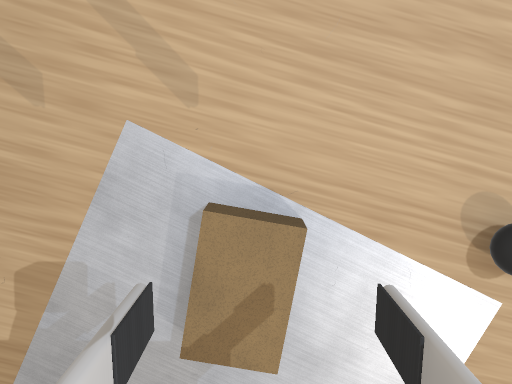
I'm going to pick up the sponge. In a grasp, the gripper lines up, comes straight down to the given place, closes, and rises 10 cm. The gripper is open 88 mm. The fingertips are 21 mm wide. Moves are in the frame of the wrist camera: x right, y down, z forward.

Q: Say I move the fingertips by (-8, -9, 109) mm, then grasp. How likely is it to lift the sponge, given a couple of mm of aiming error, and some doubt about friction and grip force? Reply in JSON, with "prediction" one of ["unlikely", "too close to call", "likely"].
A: {"prediction": "likely"}

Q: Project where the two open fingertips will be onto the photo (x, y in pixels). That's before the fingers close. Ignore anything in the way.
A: (185, 245) and (312, 245)
